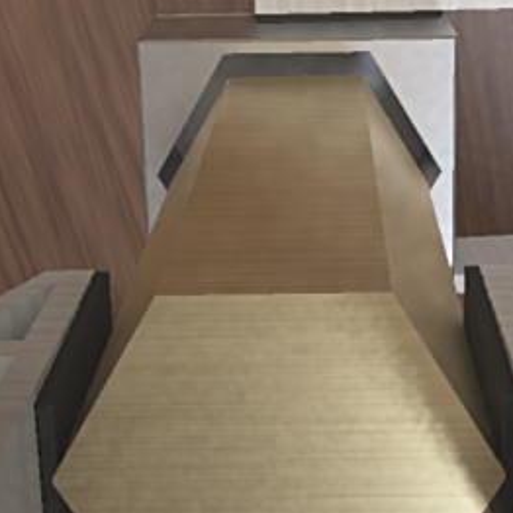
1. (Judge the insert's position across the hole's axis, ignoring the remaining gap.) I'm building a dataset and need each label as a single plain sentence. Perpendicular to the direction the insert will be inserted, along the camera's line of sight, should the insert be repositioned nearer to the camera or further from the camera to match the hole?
It should be repositioned nearer to the camera.
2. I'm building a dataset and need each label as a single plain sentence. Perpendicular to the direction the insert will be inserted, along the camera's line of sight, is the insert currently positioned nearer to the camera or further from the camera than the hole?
It is positioned further from the camera.
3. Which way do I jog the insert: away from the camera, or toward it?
toward
